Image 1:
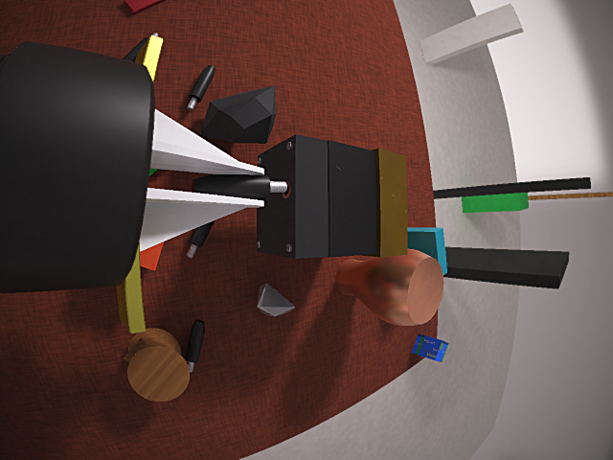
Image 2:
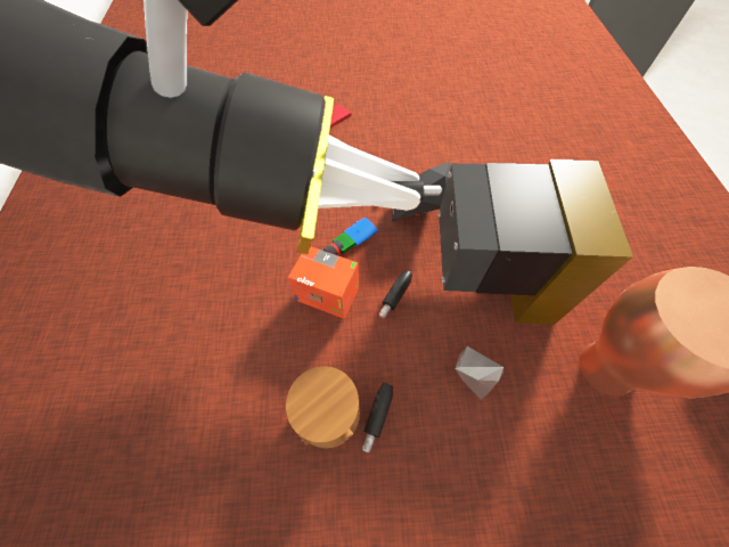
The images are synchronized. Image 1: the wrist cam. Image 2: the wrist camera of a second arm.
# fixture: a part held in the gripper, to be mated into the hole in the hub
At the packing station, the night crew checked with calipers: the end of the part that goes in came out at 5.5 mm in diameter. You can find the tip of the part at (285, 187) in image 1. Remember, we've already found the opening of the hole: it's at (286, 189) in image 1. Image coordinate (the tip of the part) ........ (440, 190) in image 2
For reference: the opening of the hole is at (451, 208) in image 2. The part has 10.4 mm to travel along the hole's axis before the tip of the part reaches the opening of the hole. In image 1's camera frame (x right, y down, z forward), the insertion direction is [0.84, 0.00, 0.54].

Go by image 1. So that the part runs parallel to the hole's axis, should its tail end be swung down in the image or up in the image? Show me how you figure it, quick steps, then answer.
Tip at (285, 187)
30 mm back along its center line: (226, 187)
If it were straight, that would be at (226, 182)
The difference has a component of 4.6 px down in the image
At about 2.25 px/mm, that's 4.6 / 2.25 = 2.0 mm
Its tail end leans asin(2.0 / 30) = 4° that way, so its tip points up in the image
Final answer: up
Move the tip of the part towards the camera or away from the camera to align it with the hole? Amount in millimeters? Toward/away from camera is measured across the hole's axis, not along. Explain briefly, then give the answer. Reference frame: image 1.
Image 1: tip at (285, 187), hole at (286, 189)
Image 2: tip at (440, 190), hole at (451, 208)
Let g be the gap along the axis, d the offset away from image 1's camera, and s the offset downward in image 1
s ≈ -1.4 mm
In image 1 it looks 0.6 mm out along the axis: 0.88 g + 0.48 d = 0.6
In image 2 it looks -10.4 mm across the axis (down is positive): 0.51 d + 0.86 s = -10.4
Solving: g = 10.5 mm, d = -18.0 mm
Final answer: 18.0 mm away
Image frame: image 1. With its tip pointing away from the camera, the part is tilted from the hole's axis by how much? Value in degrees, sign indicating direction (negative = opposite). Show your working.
If it were straight, the part would be seen about 62° from end-on
It's seen about 60° from end-on
Its tail end leans 62 - 60 = 2° towards the camera, so its tip points away from the camera
Final answer: 2
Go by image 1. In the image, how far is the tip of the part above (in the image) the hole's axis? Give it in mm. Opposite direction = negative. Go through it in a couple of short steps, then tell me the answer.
Tip at (285, 187), hole at (286, 189)
Gap along the axis ≈ 10.4 mm
Pushed straight in, it lands at (303, 188)
Its miss has a component of 2.7 px up in the image
Scale that way ≈ 1.86 px/mm
Offset = 2.7 / 1.86 = 1.5 mm
Final answer: 1.5
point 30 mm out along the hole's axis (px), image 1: (235, 186)
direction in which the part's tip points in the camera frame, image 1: [0.83, -0.07, 0.56]
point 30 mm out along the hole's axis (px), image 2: (405, 206)
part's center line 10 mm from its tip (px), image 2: (424, 190)
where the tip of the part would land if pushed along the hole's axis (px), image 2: (458, 191)
